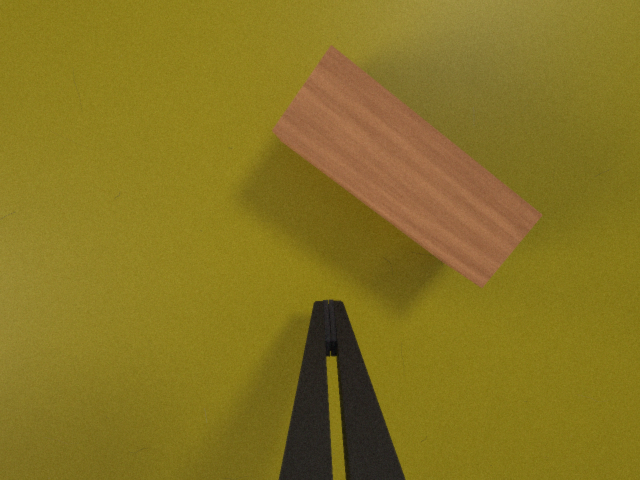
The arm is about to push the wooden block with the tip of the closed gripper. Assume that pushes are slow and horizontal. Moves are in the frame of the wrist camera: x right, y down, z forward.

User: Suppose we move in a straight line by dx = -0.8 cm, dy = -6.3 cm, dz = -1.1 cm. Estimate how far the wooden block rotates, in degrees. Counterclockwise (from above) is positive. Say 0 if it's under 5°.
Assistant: -18
